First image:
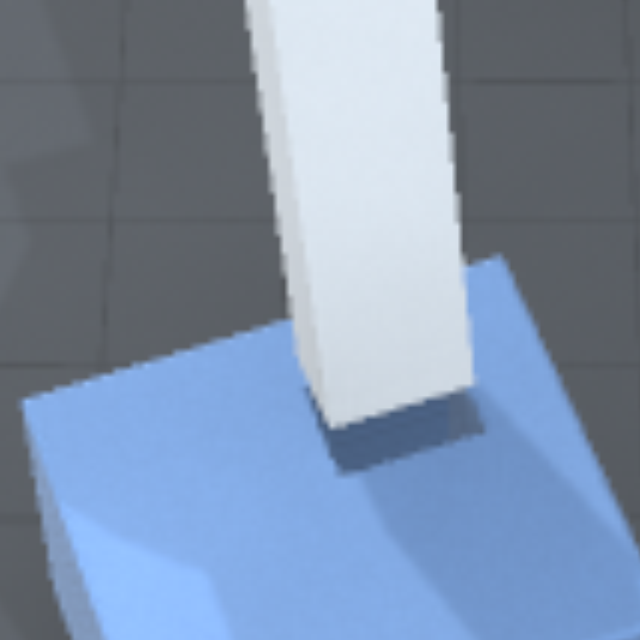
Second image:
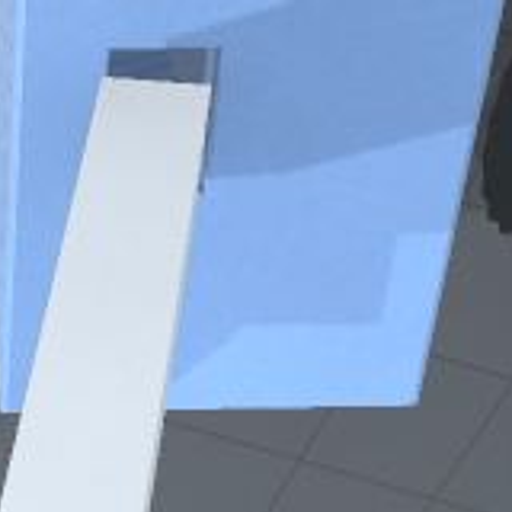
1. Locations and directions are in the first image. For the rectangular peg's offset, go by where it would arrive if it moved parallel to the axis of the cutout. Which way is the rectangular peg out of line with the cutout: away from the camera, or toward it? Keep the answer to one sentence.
It is out of line away from the camera.

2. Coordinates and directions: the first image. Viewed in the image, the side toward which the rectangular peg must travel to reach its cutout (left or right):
Right

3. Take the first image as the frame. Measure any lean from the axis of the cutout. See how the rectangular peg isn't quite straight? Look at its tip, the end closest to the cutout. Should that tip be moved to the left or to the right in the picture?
Left

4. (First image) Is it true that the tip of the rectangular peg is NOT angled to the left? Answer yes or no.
yes

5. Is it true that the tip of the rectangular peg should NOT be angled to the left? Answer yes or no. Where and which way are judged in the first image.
no

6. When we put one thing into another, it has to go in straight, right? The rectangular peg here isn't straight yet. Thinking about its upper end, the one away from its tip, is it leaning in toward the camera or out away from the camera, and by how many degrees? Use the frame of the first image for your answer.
Out away from the camera, 11 degrees.

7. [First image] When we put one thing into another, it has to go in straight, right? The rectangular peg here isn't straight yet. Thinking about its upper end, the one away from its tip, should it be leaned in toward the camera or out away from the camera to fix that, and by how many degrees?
In toward the camera, 11 degrees.

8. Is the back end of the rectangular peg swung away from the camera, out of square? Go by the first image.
Yes
